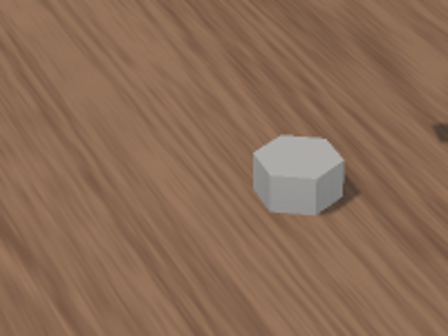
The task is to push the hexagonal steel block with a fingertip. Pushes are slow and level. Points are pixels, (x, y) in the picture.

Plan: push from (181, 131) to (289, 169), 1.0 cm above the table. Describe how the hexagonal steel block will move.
It slides along with almost no turn.

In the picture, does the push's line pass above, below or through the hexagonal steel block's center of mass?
Through it

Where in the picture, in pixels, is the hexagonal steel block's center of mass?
(298, 174)

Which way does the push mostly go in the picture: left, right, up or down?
right
